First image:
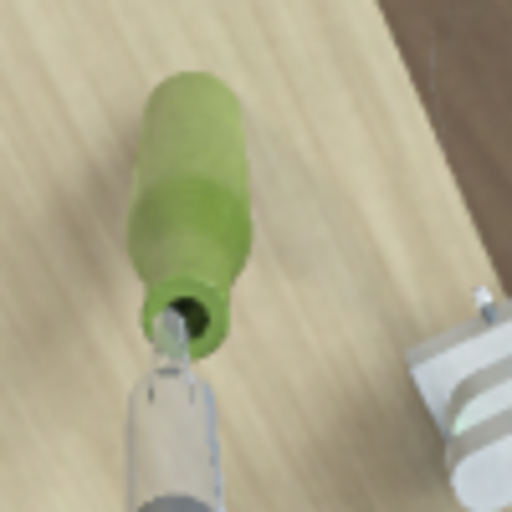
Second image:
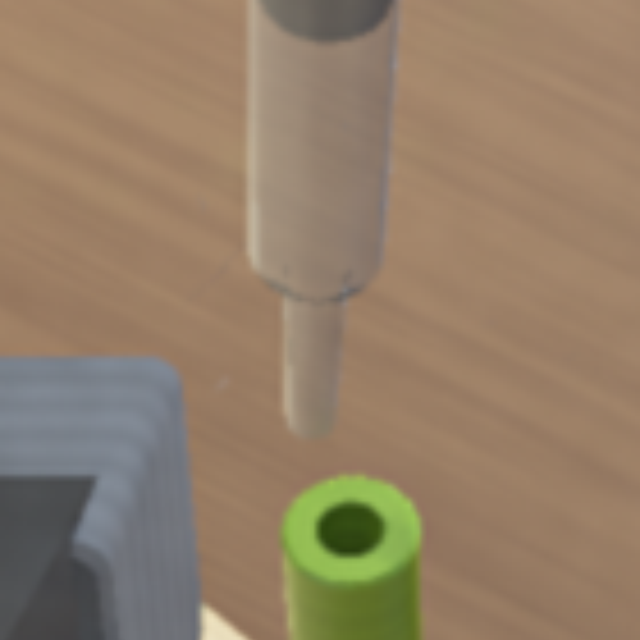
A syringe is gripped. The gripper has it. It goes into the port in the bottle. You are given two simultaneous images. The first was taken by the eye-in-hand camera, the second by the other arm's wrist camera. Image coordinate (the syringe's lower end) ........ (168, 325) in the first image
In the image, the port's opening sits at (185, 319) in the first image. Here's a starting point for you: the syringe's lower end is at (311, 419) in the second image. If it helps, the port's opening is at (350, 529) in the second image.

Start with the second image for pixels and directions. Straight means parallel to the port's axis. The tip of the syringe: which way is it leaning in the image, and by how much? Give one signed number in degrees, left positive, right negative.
3°
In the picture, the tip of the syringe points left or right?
left
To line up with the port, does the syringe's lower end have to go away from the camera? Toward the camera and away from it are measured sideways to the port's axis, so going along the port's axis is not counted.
No
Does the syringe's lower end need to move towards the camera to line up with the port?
Yes
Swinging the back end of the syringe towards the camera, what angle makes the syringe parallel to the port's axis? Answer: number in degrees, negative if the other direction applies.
-5
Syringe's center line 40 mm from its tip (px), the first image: (174, 492)
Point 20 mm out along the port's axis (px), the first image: (184, 373)
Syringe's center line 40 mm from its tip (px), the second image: (323, 75)
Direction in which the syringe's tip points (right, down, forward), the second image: [-0.13, 0.54, 0.83]
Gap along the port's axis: 11.2 mm
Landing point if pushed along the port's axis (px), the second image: (317, 508)
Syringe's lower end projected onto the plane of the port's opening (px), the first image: (170, 297)
